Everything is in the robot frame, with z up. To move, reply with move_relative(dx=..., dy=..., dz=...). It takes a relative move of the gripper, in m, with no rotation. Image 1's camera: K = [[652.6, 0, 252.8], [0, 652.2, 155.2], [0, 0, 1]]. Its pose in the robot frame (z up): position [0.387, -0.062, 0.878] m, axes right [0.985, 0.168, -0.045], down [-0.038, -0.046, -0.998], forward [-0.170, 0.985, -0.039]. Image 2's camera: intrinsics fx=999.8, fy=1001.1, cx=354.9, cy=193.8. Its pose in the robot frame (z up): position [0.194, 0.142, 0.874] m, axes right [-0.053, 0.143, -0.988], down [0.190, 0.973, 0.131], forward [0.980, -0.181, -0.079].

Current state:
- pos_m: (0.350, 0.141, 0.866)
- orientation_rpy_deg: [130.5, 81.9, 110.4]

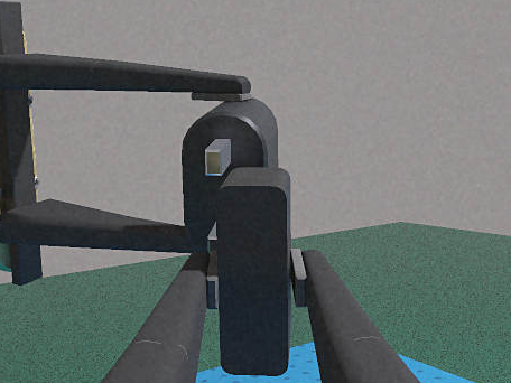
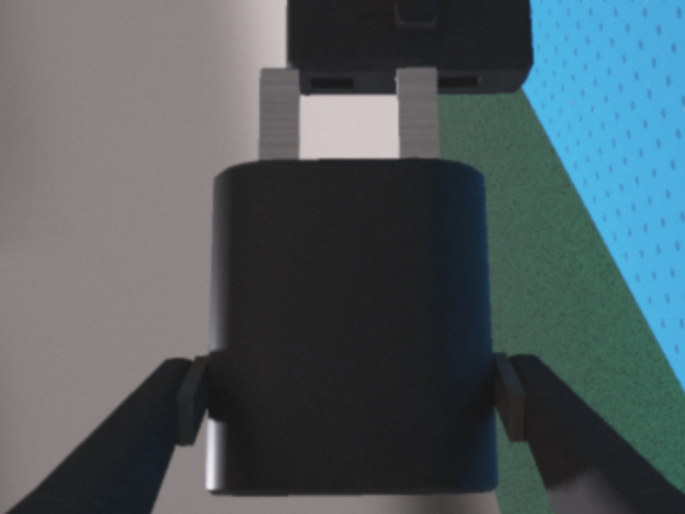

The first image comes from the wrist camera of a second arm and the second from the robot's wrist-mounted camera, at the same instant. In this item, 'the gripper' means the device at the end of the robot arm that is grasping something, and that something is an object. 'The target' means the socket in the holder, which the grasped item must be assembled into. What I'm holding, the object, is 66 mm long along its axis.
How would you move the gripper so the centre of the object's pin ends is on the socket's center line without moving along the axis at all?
move_relative(dx=0.011, dy=0.002, dz=-0.009)
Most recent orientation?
[130.5, 81.9, 110.4]
